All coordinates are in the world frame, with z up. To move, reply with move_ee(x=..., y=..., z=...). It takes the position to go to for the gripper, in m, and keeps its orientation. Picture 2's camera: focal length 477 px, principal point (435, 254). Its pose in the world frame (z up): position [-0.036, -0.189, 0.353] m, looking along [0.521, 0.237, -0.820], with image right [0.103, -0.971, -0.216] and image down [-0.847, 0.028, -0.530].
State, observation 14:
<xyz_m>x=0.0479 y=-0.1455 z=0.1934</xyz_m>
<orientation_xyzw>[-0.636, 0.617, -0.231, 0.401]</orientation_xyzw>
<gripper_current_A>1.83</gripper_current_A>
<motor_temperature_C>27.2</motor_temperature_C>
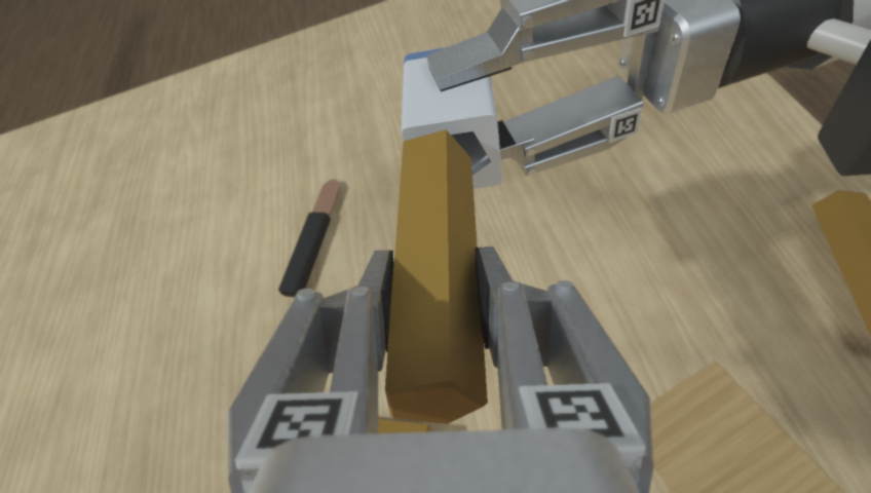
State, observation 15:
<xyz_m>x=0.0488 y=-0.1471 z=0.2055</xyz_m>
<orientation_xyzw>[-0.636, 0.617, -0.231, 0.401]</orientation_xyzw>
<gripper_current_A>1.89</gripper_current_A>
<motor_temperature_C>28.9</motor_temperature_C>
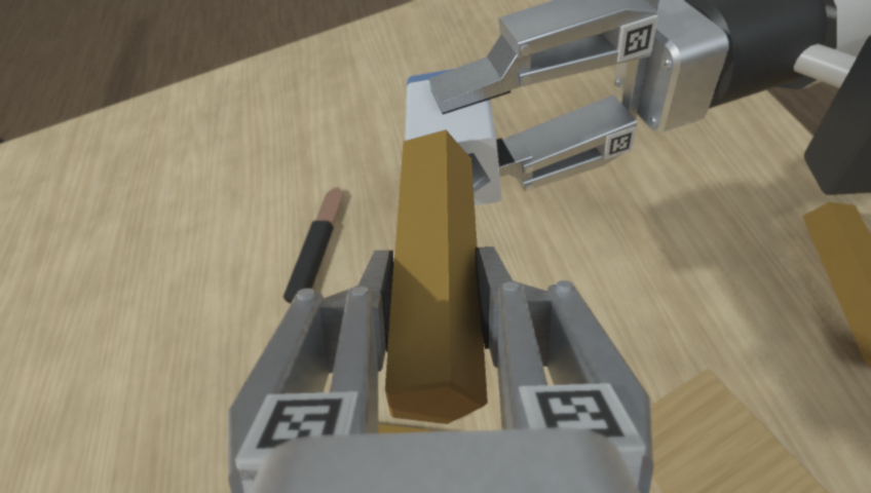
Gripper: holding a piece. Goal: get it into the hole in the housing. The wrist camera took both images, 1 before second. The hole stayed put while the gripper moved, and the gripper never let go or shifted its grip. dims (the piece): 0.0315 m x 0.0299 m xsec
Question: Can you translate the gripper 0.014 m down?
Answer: move_ee(x=0.0488, y=-0.1471, z=0.1915)
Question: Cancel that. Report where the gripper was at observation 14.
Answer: x=0.0479 y=-0.1455 z=0.1934
